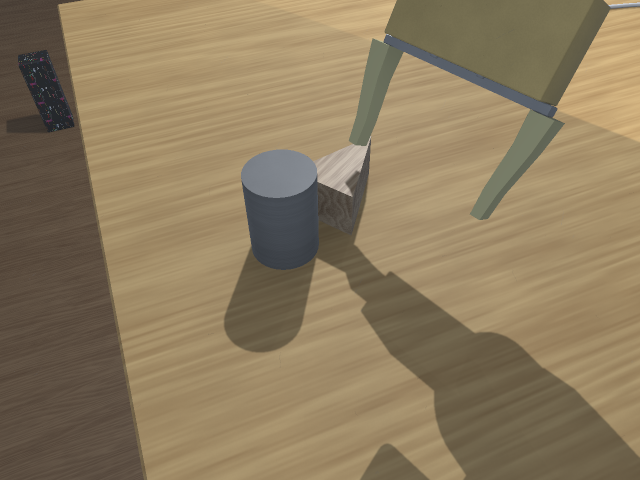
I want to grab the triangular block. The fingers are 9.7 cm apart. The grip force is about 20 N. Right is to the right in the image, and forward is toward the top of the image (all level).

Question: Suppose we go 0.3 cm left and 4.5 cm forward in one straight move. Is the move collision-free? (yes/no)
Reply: yes
